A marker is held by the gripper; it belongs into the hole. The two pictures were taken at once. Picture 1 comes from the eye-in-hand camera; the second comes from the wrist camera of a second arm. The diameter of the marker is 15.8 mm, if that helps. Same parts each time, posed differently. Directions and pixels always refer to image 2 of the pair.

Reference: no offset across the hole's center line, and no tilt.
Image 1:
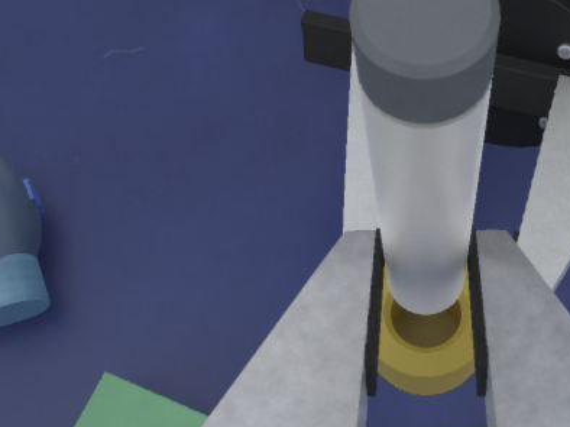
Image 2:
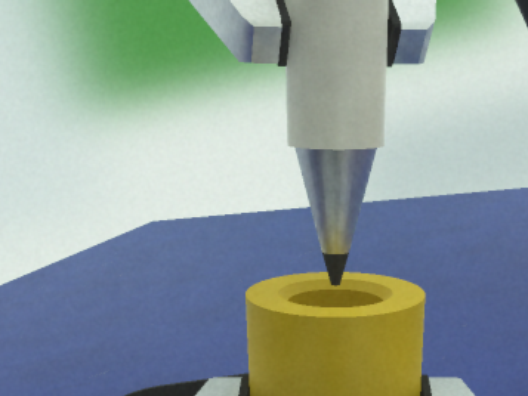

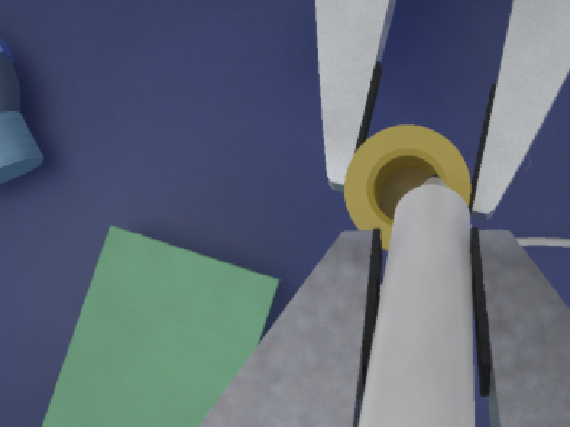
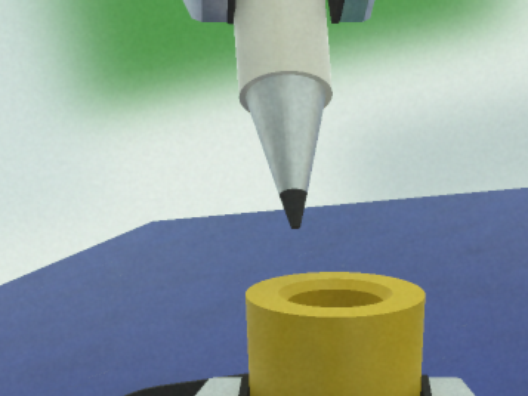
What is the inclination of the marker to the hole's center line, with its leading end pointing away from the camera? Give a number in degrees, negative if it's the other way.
-31
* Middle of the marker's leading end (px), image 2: (295, 227)
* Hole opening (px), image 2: (335, 292)
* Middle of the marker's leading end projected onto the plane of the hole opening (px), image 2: (296, 295)
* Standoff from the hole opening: 11 mm

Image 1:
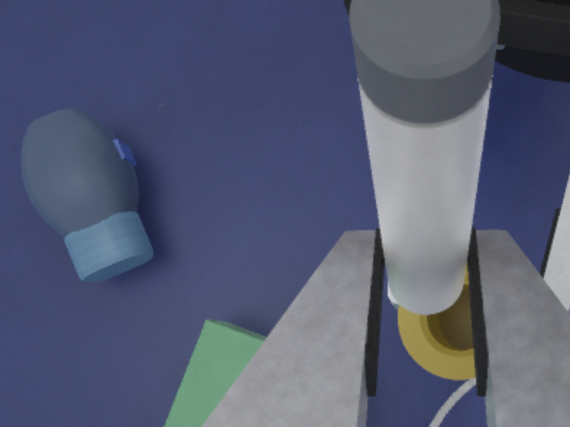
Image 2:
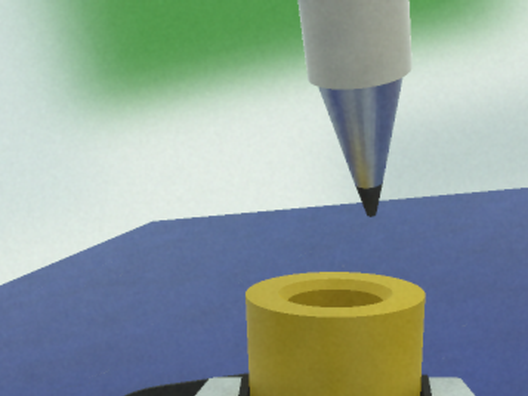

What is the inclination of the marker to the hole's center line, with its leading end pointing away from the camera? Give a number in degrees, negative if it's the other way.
16
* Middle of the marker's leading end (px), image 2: (371, 214)
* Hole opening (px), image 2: (335, 292)
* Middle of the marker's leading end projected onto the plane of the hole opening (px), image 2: (370, 291)
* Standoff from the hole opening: 13 mm

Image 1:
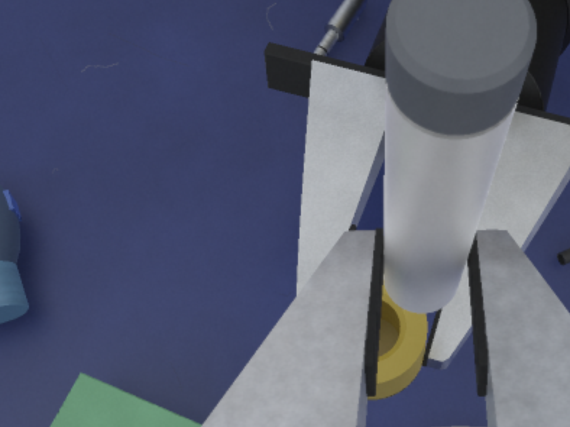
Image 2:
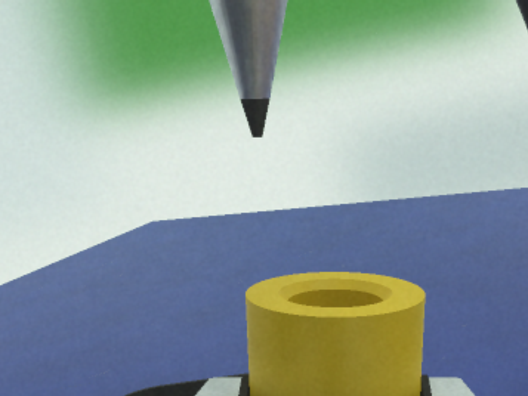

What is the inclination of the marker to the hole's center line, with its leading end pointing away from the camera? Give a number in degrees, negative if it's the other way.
0
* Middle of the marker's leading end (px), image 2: (257, 137)
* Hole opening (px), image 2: (335, 292)
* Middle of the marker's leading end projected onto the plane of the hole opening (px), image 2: (263, 294)
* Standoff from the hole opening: 25 mm

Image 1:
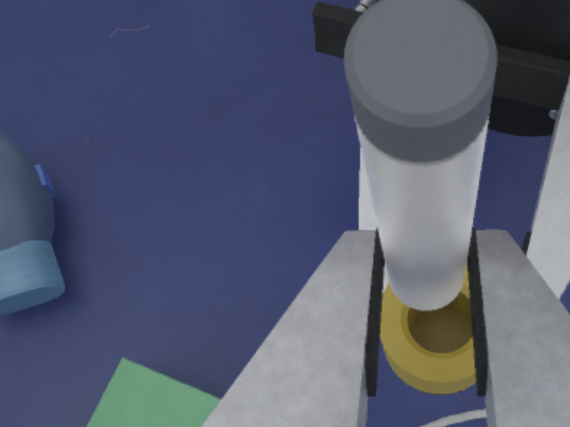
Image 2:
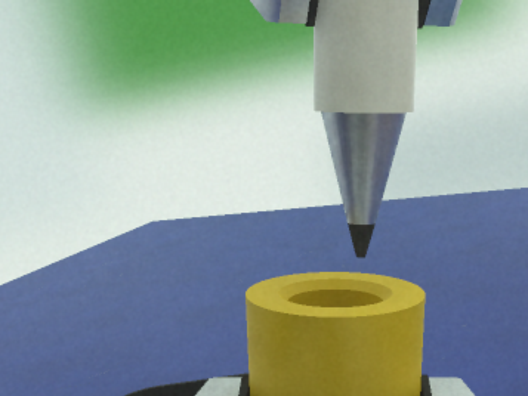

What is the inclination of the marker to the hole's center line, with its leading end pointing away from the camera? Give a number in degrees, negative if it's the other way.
-1
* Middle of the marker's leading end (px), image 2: (360, 256)
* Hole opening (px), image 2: (335, 292)
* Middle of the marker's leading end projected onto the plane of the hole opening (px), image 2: (360, 295)
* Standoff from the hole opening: 7 mm
